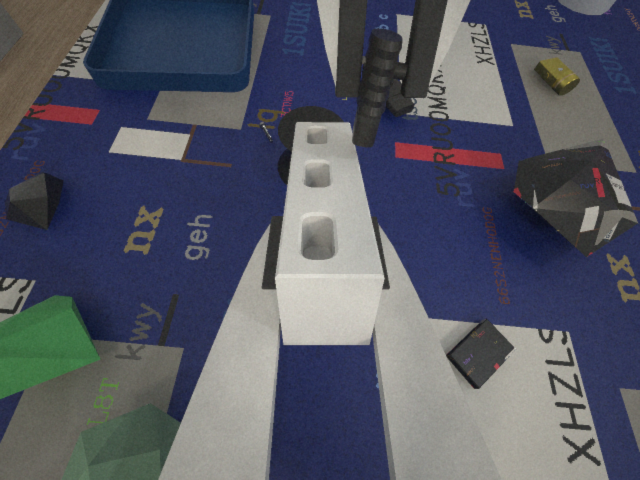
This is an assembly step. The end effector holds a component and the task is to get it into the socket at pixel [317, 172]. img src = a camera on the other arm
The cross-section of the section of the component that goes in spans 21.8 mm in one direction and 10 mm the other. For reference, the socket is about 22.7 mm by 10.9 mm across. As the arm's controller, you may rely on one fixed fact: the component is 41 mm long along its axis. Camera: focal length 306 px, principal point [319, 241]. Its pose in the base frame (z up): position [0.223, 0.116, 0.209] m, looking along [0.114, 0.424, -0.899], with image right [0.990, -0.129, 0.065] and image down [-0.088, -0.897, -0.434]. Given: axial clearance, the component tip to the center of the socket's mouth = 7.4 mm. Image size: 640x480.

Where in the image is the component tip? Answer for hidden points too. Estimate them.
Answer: [362, 137]
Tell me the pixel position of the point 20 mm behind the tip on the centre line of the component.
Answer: [373, 92]
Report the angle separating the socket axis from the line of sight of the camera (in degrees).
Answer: 61
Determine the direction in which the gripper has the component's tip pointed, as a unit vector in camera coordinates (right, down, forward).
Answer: [-0.13, 0.74, 0.66]
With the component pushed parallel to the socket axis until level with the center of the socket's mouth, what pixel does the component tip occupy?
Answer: [361, 152]
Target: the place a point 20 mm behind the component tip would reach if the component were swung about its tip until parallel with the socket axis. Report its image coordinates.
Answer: [367, 91]
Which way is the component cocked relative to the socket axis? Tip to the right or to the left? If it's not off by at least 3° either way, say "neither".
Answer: Left
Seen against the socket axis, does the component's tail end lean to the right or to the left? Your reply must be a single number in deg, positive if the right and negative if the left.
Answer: 7
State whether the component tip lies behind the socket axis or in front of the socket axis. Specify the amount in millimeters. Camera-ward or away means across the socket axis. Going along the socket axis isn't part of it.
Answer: 21.5 mm behind
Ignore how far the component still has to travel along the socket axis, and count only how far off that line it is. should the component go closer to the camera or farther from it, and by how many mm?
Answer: closer to the camera, 21.5 mm
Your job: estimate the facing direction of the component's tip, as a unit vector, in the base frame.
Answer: [-0.12, -0.37, -0.92]
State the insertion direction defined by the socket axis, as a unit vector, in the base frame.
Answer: [0.00, -0.39, -0.92]
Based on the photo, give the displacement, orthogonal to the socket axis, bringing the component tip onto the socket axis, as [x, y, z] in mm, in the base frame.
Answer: [-23.6, -15.3, 6.5]
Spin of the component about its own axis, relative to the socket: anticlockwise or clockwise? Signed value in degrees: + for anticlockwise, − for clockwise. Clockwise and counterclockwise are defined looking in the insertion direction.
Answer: -7
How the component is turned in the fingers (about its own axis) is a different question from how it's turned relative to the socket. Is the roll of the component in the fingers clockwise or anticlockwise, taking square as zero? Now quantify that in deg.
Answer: 7° clockwise
